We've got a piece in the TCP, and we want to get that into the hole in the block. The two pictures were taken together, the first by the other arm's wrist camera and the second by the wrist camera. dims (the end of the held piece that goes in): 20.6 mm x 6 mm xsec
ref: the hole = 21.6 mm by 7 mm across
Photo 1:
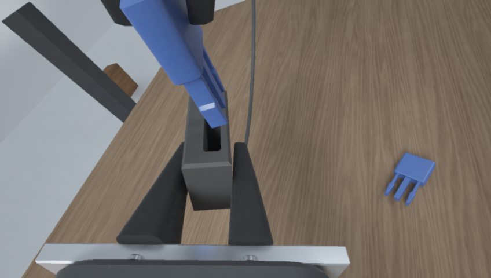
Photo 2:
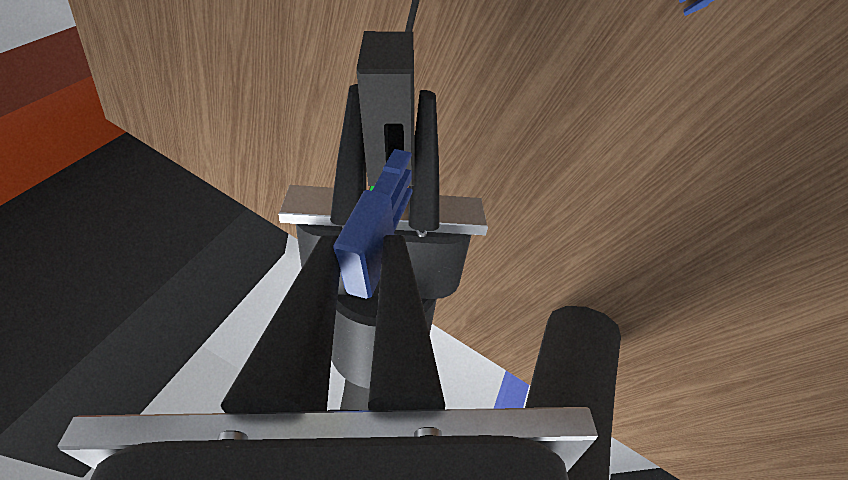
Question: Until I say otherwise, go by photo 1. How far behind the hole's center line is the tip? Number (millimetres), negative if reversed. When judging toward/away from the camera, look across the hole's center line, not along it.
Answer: -0.6

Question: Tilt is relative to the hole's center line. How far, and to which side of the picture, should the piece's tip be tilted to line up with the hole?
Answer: 19° to the left

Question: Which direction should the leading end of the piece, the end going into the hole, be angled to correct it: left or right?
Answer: left

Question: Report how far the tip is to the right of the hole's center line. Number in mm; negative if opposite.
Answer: +3.4

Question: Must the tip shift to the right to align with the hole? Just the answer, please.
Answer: No

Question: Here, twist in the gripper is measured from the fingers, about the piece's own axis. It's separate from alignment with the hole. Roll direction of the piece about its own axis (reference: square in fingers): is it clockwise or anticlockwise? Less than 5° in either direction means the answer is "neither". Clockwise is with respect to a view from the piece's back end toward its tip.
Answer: neither

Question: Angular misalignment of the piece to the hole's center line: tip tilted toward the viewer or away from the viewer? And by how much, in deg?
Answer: 5° away
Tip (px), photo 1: (218, 107)
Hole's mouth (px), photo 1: (212, 131)
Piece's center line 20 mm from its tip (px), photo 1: (194, 63)
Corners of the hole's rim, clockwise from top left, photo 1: (204, 114), (220, 113), (221, 150), (202, 151)
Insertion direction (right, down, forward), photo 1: [-0.02, 0.67, 0.74]
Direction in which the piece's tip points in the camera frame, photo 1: [0.29, 0.54, 0.79]
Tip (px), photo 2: (403, 171)
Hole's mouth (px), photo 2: (394, 150)
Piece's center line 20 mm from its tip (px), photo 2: (383, 212)
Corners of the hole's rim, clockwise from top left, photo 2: (383, 123), (403, 123), (404, 174), (386, 174)
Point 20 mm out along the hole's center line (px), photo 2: (393, 183)
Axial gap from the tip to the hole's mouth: 12.9 mm
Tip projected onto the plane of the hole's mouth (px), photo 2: (403, 151)
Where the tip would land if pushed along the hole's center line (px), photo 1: (220, 131)

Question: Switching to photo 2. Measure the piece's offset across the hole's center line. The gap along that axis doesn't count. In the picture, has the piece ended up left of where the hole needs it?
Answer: No

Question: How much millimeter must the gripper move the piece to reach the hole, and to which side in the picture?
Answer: 3.4 mm to the left
